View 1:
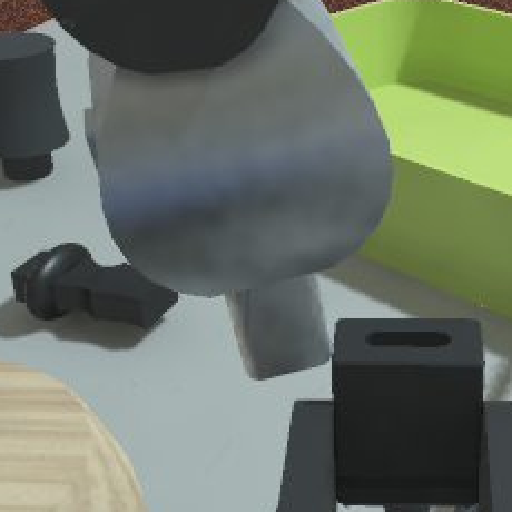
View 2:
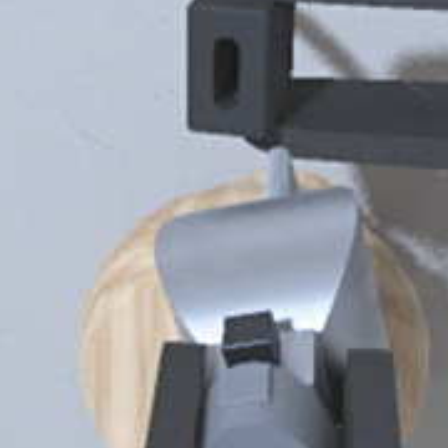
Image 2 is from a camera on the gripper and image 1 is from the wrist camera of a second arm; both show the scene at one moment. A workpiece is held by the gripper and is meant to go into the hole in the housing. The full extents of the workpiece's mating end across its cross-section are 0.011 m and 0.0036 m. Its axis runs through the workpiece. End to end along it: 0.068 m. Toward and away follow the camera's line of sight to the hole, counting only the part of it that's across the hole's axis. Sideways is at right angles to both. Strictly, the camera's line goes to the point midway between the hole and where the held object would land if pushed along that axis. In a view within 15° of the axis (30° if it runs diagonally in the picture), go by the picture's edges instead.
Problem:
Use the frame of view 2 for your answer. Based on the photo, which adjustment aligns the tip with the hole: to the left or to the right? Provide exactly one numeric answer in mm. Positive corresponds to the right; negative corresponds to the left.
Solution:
-14.5
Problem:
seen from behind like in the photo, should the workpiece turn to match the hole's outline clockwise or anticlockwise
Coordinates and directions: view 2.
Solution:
clockwise
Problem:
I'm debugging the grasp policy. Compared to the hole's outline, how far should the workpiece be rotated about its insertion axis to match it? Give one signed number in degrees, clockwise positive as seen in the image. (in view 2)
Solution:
14°
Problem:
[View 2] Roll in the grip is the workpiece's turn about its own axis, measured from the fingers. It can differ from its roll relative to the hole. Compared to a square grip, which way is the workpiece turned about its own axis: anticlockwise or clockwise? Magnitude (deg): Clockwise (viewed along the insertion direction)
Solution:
14° anticlockwise
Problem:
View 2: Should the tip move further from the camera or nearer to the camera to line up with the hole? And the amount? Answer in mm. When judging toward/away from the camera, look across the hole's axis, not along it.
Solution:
9.5 mm nearer
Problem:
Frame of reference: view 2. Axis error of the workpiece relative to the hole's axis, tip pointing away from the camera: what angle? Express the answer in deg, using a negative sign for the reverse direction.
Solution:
-2
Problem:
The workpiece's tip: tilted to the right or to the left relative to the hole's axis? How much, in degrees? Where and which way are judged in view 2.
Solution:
12° left
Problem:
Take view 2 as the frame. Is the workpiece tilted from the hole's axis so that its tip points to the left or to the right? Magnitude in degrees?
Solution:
12° left
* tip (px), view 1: (289, 364)
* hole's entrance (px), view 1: (408, 339)
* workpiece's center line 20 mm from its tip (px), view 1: (257, 228)
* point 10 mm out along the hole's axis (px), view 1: (408, 269)
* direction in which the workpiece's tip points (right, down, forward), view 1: [0.13, 0.74, 0.66]
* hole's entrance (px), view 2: (226, 74)
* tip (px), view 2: (284, 177)
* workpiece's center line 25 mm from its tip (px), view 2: (280, 277)
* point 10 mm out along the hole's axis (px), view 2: (210, 100)
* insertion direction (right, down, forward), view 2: [0.20, -0.54, 0.81]
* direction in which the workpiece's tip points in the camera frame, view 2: [0.04, -0.65, 0.76]
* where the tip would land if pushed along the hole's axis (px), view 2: (286, 172)
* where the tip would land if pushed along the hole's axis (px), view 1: (290, 375)
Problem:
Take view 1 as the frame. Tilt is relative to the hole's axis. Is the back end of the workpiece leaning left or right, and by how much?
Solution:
Left, 7°
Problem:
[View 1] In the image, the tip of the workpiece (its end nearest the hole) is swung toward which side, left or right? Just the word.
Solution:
right
